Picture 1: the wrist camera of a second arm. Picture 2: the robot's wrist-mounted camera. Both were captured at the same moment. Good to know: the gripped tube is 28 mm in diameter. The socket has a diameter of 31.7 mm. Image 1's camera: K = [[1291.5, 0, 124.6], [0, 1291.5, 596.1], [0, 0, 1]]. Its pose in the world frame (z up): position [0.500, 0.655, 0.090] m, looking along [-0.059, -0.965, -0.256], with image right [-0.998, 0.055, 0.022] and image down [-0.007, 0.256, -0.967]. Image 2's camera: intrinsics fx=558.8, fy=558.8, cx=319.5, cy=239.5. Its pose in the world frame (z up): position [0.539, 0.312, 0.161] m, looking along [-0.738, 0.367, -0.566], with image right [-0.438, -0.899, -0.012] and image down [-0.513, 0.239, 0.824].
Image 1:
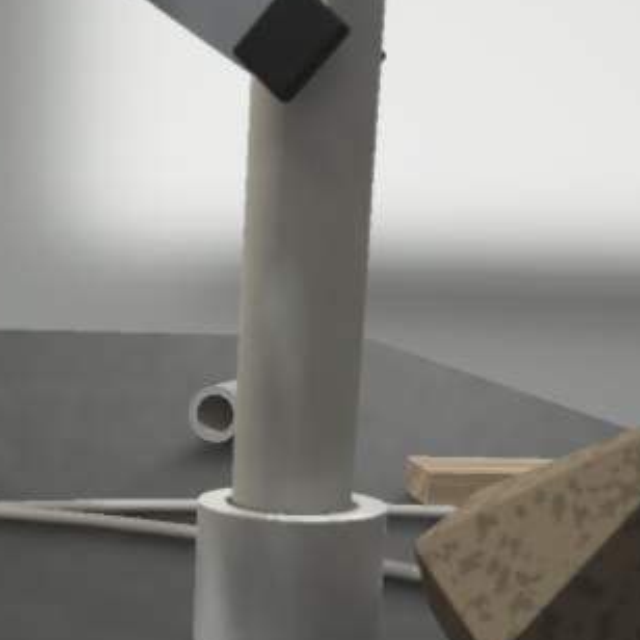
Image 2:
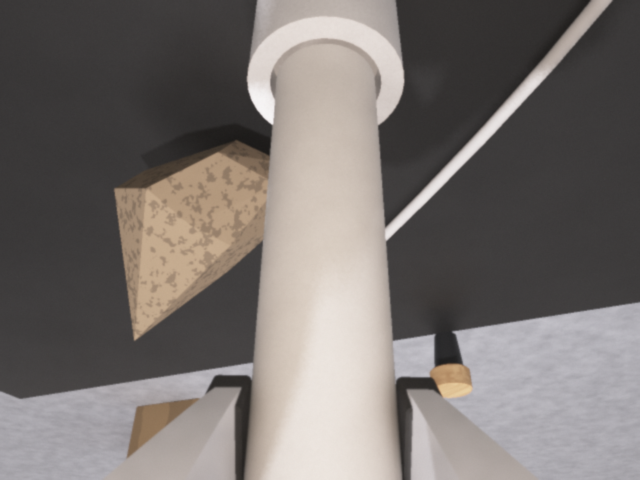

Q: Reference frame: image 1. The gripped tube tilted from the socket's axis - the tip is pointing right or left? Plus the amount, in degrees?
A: 0°
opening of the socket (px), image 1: (292, 502)
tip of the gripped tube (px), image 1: (291, 501)
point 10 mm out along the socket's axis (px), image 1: (294, 460)
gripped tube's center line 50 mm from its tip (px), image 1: (303, 282)
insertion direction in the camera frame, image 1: [-0.02, 0.97, 0.26]
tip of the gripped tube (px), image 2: (325, 85)
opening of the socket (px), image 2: (325, 86)
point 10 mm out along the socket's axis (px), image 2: (325, 110)
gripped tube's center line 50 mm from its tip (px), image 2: (324, 228)
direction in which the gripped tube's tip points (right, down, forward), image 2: [0.01, -0.82, 0.57]
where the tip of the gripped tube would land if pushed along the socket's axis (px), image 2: (325, 85)
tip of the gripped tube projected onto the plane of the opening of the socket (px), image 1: (291, 502)
